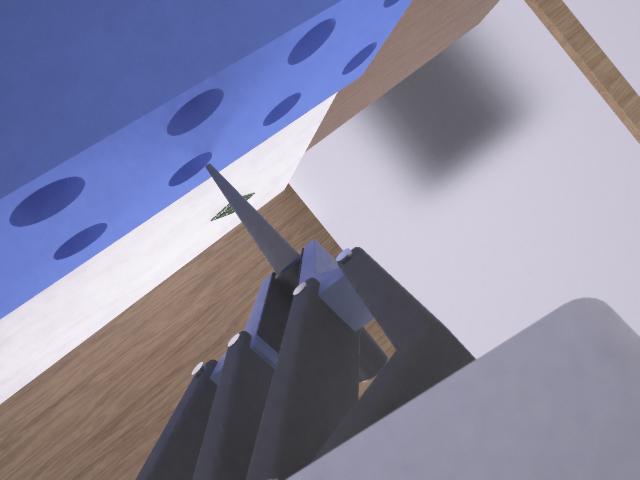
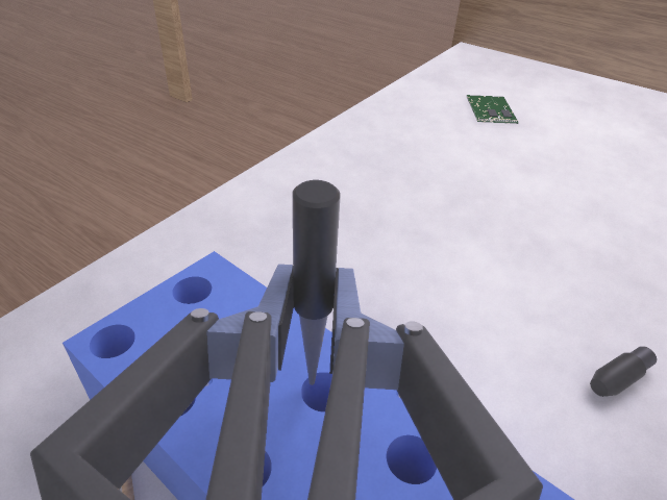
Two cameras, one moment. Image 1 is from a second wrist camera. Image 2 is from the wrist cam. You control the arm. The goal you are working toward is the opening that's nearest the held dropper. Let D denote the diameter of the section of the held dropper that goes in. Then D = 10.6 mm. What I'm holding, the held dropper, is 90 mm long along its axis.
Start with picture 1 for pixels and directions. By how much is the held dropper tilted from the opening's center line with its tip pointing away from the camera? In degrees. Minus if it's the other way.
0

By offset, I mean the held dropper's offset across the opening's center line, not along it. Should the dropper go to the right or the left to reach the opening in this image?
The left

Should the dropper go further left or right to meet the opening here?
left

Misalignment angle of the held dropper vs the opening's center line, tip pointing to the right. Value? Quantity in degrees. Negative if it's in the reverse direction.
0
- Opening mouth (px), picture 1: (190, 169)
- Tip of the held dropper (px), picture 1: (207, 165)
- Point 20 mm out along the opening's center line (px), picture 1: (227, 215)
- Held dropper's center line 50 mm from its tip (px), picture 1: (300, 278)
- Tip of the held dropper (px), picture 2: (311, 382)
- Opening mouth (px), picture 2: (324, 391)
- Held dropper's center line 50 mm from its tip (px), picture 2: (313, 293)
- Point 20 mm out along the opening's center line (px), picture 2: (325, 360)
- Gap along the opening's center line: 2.3 mm
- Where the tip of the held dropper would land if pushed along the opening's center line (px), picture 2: (311, 386)
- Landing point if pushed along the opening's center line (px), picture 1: (203, 159)

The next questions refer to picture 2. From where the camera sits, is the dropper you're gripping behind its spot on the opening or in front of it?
Behind

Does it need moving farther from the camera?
No.
